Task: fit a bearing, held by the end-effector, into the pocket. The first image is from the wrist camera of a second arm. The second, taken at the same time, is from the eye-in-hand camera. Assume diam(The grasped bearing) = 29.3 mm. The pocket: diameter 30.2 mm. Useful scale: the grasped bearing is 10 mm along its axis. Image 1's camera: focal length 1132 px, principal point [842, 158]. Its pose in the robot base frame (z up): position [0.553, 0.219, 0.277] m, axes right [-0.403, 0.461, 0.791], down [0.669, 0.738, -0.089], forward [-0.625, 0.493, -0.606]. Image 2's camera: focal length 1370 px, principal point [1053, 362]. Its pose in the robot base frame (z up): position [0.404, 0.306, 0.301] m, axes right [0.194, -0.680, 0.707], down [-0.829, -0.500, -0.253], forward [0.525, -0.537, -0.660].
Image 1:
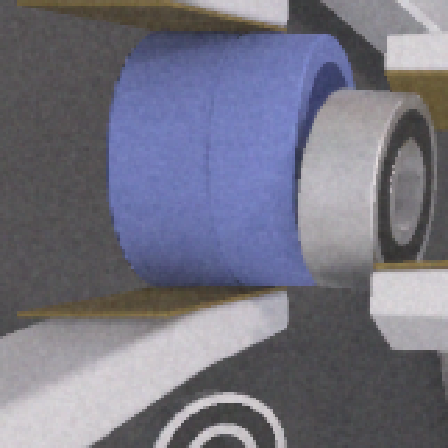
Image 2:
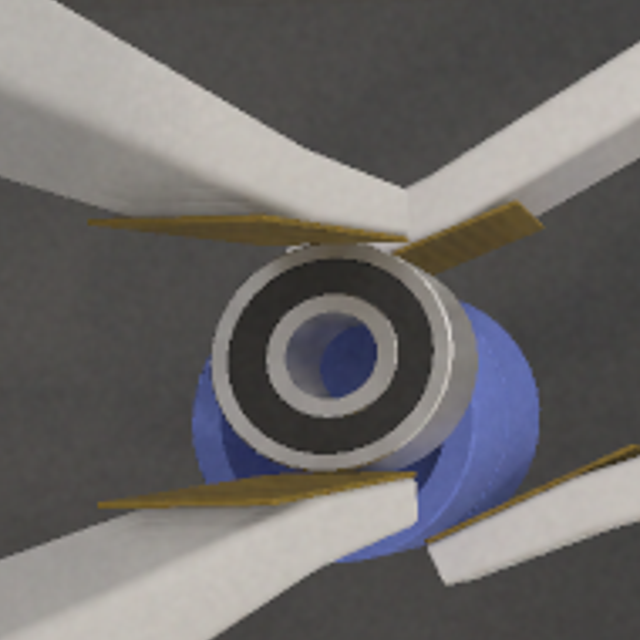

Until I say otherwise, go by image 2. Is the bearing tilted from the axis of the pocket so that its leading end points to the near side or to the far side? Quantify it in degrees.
Far side, 4.1°
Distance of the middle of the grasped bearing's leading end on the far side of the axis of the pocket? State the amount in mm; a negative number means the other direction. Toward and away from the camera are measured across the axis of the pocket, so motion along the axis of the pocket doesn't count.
-6
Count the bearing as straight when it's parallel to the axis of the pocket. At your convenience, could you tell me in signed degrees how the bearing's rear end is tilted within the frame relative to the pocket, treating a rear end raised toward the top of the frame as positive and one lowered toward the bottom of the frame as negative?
+6.6°
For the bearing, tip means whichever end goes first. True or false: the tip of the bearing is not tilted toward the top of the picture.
True
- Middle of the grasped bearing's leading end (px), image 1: [339, 187]
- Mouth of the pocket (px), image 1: [331, 159]
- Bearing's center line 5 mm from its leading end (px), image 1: [374, 190]
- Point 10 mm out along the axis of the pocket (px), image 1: [399, 159]
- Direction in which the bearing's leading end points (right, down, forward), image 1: [-0.99, -0.08, -0.06]
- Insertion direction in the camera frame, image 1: [-0.98, -0.01, -0.18]
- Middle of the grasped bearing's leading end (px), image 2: [364, 366]
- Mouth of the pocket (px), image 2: [333, 420]
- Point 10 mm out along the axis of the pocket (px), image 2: [292, 422]
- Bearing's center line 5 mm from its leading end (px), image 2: [347, 360]
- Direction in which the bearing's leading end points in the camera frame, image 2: [-0.08, 0.14, 0.99]
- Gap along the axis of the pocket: 3 mm
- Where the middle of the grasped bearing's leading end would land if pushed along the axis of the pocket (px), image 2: [376, 366]
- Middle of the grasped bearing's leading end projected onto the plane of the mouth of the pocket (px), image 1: [316, 187]
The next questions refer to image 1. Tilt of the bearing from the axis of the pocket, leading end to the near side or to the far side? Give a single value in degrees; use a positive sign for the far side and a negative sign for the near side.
+6.5
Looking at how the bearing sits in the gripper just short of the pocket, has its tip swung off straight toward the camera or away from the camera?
Its tip has swung 6.5° away from the camera.
